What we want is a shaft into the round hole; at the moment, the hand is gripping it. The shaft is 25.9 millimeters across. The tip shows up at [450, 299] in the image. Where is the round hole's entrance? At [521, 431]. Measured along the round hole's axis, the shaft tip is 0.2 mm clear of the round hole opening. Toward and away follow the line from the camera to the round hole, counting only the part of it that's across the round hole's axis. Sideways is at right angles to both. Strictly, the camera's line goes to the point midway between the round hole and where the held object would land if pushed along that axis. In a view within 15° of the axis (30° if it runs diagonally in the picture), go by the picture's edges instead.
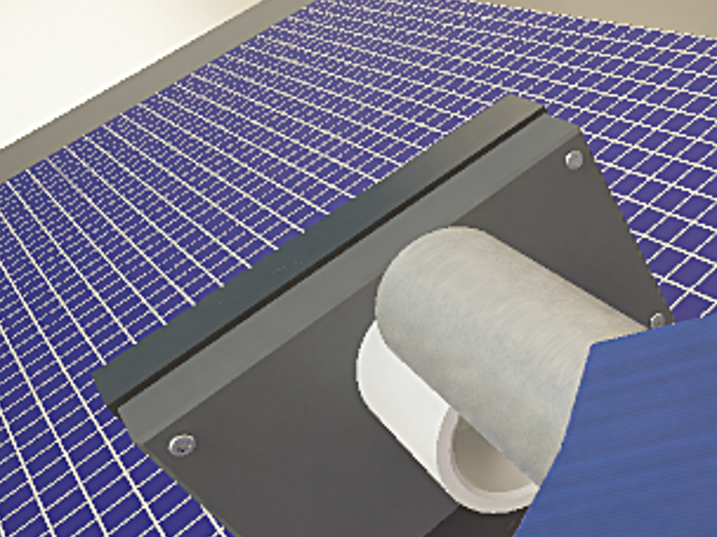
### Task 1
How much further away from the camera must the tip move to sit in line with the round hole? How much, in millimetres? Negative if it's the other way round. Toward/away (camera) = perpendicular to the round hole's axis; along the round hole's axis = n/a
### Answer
31
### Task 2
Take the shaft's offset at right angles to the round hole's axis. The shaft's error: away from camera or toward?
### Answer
Toward the camera.
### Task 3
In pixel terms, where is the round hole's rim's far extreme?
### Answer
[562, 462]
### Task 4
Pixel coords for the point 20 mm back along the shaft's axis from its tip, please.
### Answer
[505, 339]
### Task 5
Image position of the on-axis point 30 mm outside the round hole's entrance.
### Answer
[606, 504]
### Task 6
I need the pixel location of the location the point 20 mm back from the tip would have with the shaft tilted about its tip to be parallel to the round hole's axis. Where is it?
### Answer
[504, 339]
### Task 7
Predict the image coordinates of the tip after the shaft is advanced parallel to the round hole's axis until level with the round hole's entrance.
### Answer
[450, 298]
